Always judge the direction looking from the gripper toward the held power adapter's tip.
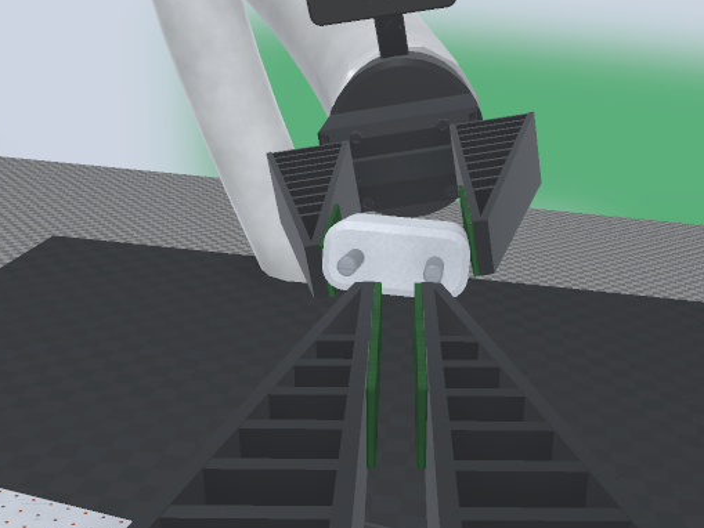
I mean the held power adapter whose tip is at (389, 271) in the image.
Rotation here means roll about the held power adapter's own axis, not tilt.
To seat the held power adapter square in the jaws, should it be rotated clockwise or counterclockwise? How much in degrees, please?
Clockwise, 14°
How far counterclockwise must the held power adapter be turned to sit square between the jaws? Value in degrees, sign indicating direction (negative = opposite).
-14
